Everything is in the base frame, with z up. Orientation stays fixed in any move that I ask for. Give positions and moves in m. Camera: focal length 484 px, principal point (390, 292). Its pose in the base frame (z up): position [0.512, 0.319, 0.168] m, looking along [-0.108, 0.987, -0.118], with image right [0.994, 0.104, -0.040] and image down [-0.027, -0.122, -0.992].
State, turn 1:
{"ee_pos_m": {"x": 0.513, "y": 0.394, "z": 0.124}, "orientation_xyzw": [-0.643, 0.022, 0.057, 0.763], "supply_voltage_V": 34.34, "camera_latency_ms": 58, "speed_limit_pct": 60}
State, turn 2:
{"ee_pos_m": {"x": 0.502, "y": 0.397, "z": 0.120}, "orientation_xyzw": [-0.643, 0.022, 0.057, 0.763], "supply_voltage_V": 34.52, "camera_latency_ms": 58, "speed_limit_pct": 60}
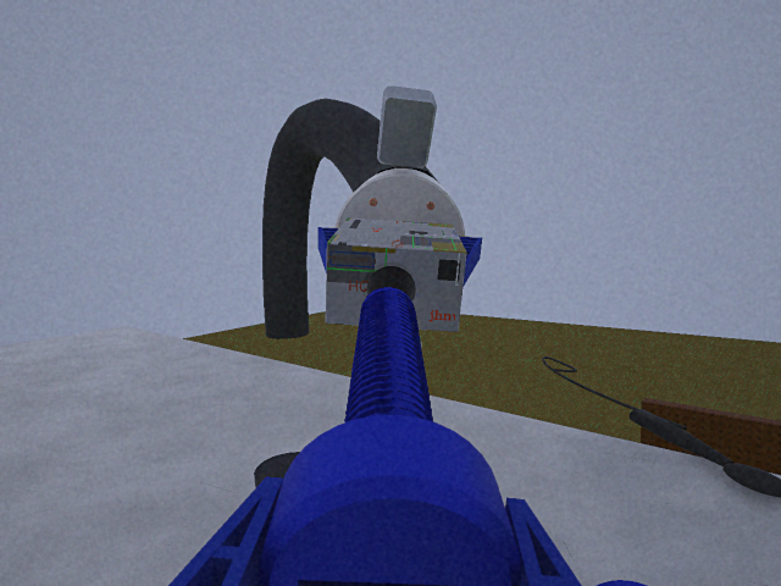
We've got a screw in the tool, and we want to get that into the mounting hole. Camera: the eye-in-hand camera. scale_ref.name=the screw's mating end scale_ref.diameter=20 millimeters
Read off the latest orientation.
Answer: [-0.643, 0.022, 0.057, 0.763]

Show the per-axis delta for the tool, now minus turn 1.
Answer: {"x": -0.011, "y": 0.003, "z": -0.004}

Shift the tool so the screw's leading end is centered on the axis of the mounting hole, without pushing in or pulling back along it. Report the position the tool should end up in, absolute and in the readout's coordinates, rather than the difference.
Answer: {"x": 0.502, "y": 0.397, "z": 0.120}
